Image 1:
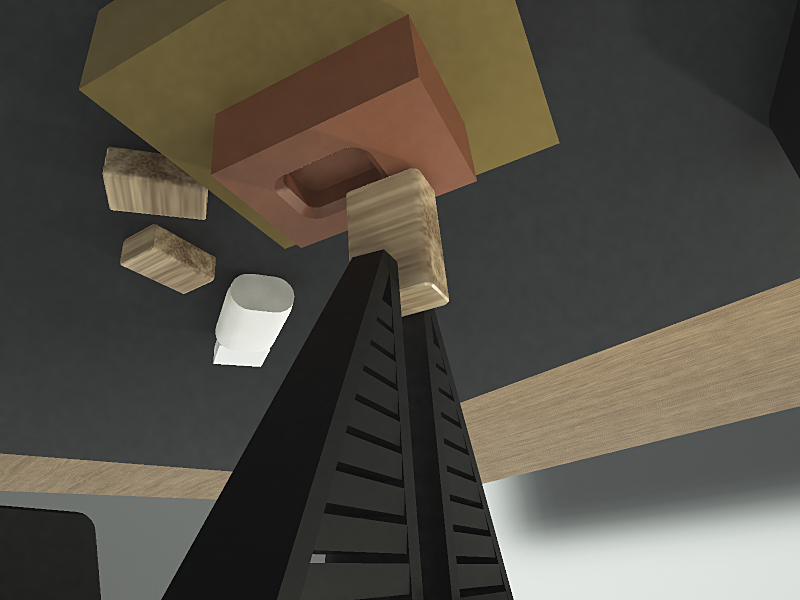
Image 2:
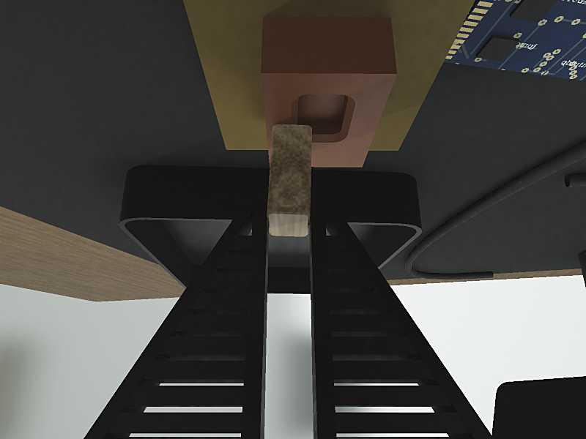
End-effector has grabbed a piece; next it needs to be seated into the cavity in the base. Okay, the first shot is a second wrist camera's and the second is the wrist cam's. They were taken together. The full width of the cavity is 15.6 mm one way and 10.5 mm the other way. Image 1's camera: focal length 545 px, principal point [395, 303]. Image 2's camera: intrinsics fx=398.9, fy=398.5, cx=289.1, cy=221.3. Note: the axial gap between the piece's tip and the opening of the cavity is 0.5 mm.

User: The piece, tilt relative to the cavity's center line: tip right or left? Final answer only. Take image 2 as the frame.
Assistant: Right

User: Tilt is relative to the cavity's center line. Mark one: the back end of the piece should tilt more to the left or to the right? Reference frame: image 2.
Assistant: right

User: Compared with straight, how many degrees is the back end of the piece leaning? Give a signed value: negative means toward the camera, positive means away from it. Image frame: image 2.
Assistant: -2°

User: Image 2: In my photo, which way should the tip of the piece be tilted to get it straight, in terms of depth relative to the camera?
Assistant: Toward the camera

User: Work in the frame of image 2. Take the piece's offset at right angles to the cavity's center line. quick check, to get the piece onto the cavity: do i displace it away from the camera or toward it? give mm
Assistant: toward the camera, 7.5 mm

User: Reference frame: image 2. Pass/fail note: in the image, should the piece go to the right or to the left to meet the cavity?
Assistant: To the right

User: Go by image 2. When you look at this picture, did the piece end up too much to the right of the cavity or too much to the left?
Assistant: left
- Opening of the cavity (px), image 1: [333, 185]
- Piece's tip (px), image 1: [390, 192]
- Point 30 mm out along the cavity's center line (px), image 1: [341, 344]
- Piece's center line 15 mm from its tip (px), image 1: [397, 266]
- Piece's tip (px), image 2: [292, 141]
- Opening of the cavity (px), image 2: [321, 120]
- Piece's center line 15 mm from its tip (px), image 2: [289, 197]
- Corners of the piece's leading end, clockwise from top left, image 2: [272, 122], [312, 124], [309, 156], [274, 155]
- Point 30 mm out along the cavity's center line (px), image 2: [324, 249]
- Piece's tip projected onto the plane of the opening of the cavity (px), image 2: [292, 139]
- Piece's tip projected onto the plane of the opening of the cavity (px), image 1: [390, 190]

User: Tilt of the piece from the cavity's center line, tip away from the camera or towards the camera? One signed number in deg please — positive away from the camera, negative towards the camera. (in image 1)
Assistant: -3

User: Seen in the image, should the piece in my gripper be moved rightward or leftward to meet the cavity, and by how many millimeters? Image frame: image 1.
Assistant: Leftward, 9.8 mm

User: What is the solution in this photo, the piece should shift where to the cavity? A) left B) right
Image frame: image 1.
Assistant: A
